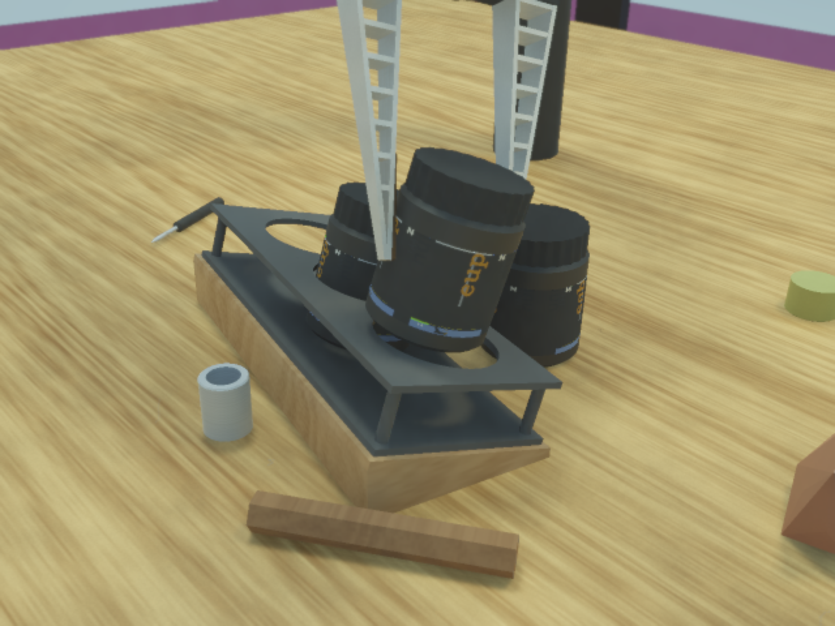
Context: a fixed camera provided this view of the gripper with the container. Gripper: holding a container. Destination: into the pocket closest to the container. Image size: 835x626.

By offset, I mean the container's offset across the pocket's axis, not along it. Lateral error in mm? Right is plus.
-6.1 mm
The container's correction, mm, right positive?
6.1 mm
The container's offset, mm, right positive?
-6.1 mm
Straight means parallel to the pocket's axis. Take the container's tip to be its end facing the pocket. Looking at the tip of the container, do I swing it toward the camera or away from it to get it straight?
Toward
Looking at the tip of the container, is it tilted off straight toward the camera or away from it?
Away
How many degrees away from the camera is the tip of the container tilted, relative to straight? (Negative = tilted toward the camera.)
3°
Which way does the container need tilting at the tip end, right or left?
Right
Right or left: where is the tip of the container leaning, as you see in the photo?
left
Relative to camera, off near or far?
Near
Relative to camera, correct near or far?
Far
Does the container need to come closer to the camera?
No.
